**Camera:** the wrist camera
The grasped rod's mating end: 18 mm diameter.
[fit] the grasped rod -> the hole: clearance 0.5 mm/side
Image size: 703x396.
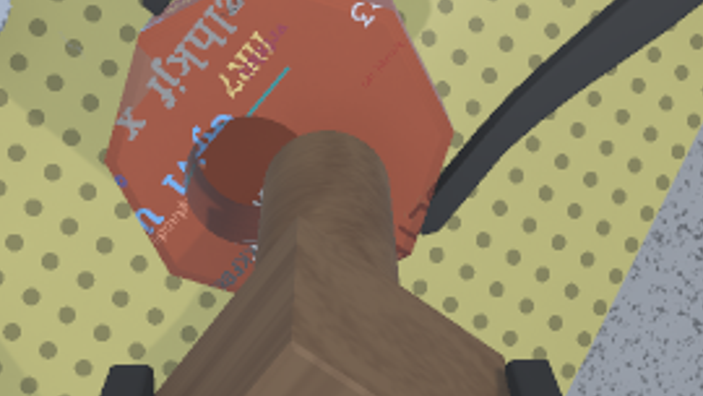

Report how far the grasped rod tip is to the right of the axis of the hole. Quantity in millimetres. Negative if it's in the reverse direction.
+11.0

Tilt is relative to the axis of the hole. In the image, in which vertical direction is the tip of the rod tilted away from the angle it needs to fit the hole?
Up

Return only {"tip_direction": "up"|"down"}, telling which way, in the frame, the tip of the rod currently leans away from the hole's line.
{"tip_direction": "up"}

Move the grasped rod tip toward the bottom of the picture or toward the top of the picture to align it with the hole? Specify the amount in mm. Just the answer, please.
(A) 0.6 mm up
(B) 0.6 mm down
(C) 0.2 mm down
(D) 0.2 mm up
A

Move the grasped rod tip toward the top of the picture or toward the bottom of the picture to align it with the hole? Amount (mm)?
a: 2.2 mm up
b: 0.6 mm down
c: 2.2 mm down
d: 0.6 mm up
d

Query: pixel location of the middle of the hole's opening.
(250, 181)

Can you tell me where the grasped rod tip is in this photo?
(326, 187)

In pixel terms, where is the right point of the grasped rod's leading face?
(382, 187)

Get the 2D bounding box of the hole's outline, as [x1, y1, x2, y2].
[183, 116, 316, 245]

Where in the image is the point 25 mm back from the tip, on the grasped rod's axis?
(326, 260)

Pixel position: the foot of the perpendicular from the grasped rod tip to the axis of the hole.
(250, 183)

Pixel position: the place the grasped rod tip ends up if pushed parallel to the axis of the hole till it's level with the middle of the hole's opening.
(326, 185)

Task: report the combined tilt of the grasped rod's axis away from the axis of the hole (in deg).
7
